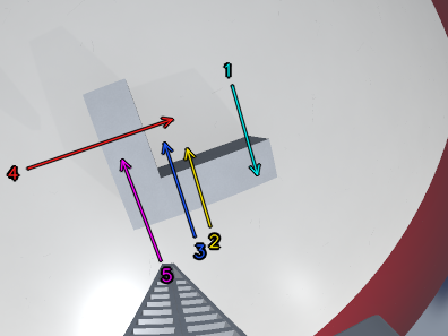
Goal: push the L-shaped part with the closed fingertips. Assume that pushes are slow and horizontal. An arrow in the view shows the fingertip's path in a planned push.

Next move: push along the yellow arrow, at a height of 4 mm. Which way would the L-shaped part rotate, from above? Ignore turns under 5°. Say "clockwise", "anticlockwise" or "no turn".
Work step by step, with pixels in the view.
The push goes from (210, 226) to (187, 149).
In the view, it goes mostly up.
The center of mass is at (170, 162).
The push's line passes right of the center of mass.
Pushing up, right of the center of mass, turns it counterclockwise.
Answer: anticlockwise
